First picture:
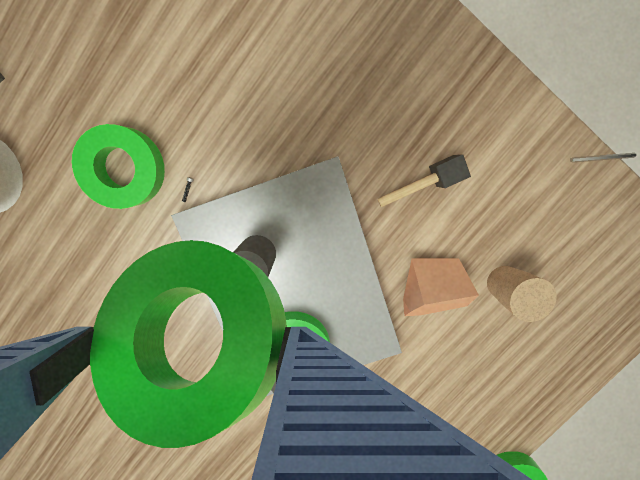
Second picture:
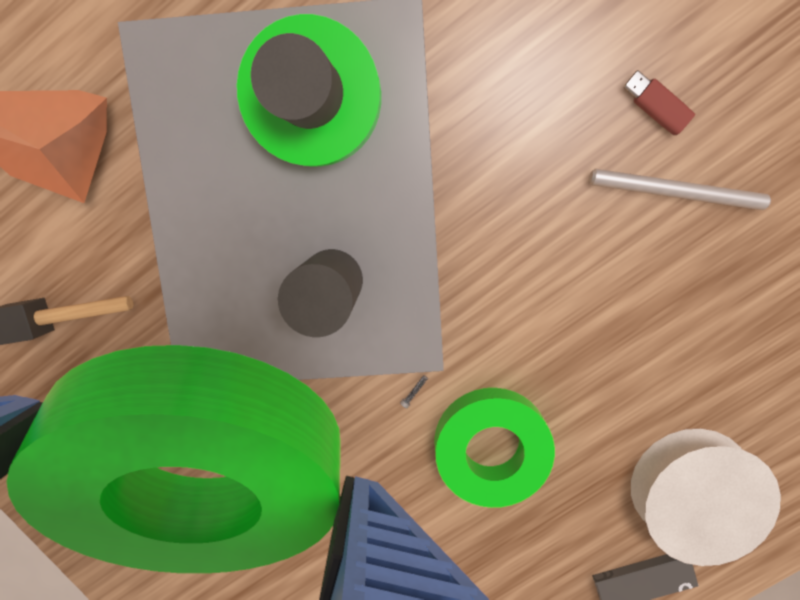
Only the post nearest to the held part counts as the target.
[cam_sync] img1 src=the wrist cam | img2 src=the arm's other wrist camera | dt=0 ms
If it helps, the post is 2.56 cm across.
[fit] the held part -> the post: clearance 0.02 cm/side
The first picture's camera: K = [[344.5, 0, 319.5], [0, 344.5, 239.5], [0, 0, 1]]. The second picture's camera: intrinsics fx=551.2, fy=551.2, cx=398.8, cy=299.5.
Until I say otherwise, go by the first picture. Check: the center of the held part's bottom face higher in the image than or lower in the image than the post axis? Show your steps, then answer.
Leading end at x=203, y=336, post at x=245, y=273
Gap along the axis ≈ 88.6 mm
Pushed straight on, it lands at x=253, y=257
Its miss has a component of 15.5 px toward the top of the picture
Scale that way ≈ 1.74 px/mm
Offset = 15.5 / 1.74 = 8.9 mm
So: higher
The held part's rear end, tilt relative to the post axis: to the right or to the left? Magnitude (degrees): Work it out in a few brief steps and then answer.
Leading end at x=203, y=336
10 mm back along its center line: x=184, y=336
If it were straight, that would be at x=191, y=354
The difference has a component of 7.7 px to the left
At about 3.7 px/mm, that's 7.7 / 3.7 = 2.1 mm
Its rear end leans asin(2.1 / 10) = 12° that way, so its leading end points to the right
So: 12 deg left
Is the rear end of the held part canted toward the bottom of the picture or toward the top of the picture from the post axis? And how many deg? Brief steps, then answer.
Leading end at x=203, y=336
10 mm back along its center line: x=184, y=336
If it were straight, that would be at x=191, y=354
The difference has a component of 15.4 px toward the top of the picture
At about 3.36 px/mm, that's 15.4 / 3.36 = 4.6 mm
Its rear end leans asin(4.6 / 10) = 27° that way, so its leading end points toward the bottom of the picture
So: 27 deg up
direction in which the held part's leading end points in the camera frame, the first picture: [0.19, 0.26, 0.95]
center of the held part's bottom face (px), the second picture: x=199, y=440
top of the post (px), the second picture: x=315, y=301
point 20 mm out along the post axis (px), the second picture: x=303, y=315
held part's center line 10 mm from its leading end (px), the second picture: x=187, y=490
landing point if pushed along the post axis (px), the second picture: x=295, y=322
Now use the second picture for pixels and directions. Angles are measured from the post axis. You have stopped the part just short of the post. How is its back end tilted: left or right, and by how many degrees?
Right, 5°
